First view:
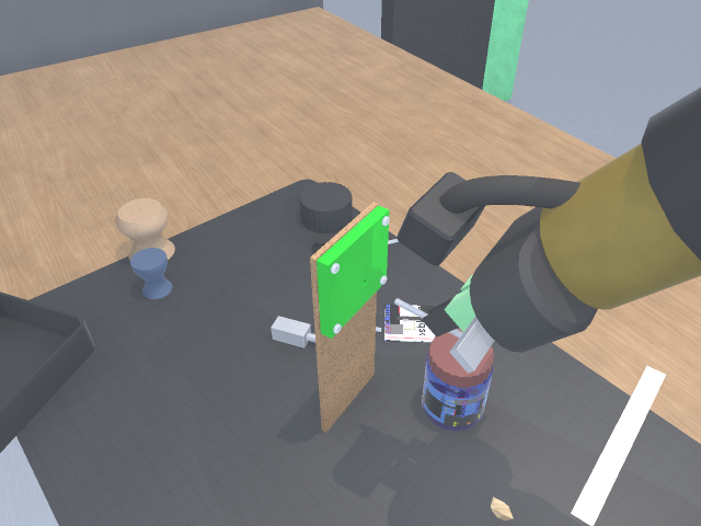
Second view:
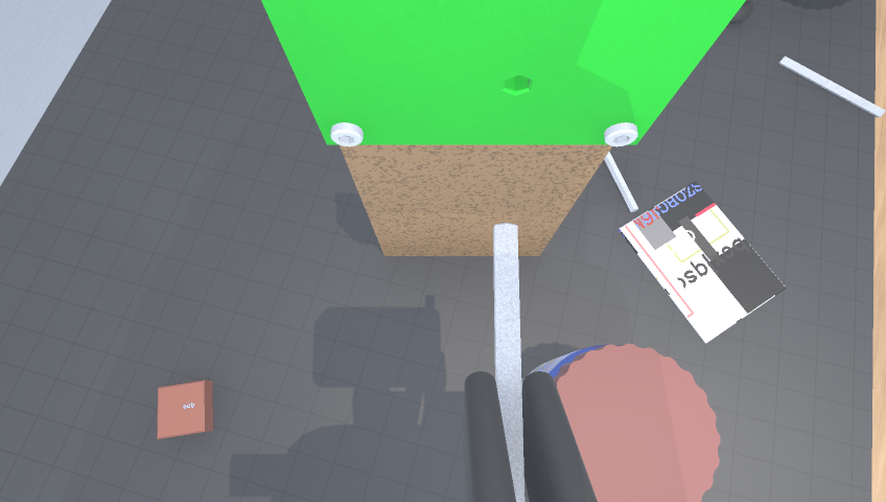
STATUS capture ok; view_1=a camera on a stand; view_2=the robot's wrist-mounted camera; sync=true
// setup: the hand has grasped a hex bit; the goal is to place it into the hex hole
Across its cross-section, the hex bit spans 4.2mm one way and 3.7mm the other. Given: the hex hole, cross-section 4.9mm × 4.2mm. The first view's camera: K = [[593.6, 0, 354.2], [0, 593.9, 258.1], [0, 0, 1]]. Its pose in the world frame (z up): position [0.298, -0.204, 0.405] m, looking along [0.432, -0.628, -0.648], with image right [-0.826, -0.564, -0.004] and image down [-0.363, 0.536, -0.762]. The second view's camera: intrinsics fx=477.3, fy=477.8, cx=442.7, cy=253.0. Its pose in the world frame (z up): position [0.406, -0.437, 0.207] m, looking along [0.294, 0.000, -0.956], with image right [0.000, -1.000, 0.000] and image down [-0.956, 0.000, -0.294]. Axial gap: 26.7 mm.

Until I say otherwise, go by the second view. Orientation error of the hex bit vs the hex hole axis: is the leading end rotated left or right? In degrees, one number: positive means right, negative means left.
1
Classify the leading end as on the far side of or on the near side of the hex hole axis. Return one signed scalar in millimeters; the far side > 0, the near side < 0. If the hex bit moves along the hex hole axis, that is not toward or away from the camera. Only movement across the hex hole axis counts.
-0.8
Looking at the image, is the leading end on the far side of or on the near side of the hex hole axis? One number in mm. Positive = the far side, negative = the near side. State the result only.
-0.8
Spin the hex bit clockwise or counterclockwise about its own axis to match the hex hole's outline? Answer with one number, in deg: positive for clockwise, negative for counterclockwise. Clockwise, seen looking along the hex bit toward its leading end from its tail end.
0
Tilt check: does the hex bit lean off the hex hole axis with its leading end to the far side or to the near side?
near side
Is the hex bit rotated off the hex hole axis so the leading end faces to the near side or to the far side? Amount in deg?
near side, 3 degrees
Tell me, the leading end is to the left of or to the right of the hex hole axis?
left
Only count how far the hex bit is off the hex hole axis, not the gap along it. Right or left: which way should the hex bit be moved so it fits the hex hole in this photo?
right
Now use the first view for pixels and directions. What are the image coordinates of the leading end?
[395, 300]
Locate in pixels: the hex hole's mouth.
[364, 282]
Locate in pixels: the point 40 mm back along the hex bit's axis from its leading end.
[450, 329]
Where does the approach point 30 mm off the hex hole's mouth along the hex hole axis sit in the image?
[402, 300]
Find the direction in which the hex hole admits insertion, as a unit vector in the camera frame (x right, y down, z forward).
[-0.83, -0.36, 0.43]
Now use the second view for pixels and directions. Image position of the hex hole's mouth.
[517, 85]
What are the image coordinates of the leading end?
[505, 225]
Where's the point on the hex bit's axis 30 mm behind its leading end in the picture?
[509, 423]
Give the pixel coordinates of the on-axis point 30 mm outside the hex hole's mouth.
[525, 246]
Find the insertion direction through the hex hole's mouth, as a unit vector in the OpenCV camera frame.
[0.00, -0.96, 0.29]
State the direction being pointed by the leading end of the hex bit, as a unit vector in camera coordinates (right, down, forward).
[0.01, -0.97, 0.23]
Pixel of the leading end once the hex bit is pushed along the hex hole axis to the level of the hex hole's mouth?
[499, 84]
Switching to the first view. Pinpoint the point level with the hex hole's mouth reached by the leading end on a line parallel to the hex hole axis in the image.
[361, 285]
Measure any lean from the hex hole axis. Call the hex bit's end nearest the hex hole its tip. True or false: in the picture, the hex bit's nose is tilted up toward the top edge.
True
